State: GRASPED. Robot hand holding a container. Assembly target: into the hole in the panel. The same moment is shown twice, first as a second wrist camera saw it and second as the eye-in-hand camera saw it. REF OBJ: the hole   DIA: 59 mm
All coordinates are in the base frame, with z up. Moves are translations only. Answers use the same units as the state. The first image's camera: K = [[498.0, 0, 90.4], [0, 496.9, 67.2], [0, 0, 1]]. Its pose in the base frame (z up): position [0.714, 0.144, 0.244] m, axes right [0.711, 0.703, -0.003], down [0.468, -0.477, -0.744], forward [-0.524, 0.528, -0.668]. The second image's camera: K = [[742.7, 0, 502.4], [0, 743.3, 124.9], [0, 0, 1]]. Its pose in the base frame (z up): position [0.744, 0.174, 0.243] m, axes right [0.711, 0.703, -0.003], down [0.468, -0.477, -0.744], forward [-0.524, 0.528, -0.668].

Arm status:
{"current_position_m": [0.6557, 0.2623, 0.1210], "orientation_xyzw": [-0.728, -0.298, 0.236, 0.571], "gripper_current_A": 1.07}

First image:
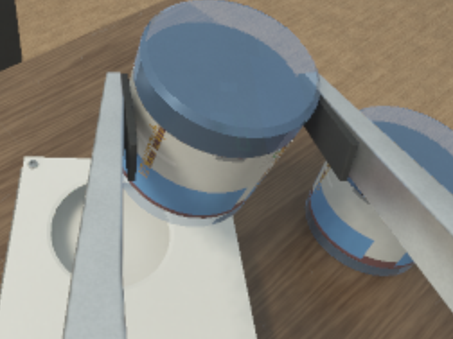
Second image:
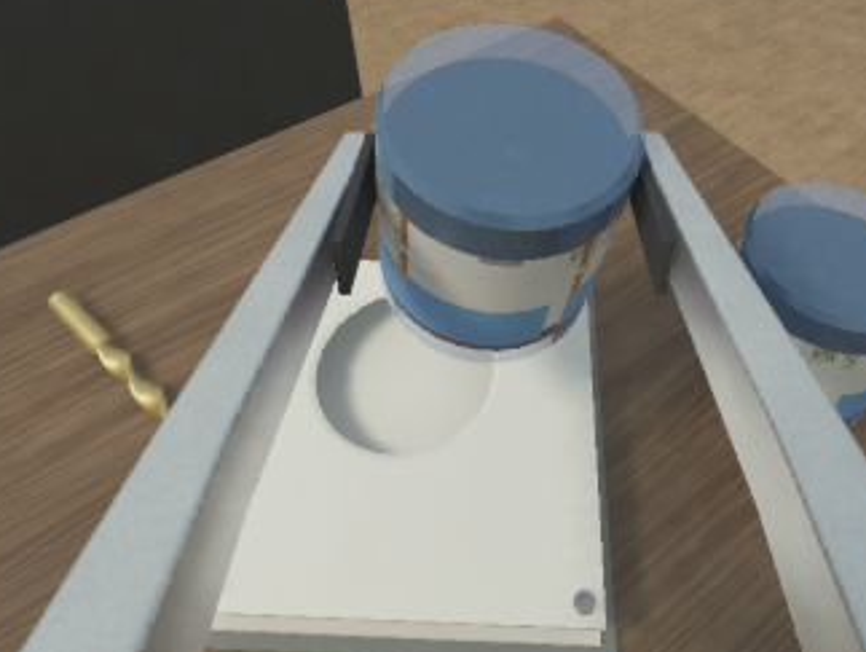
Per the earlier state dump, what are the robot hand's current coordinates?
[0.6557, 0.2623, 0.1210]
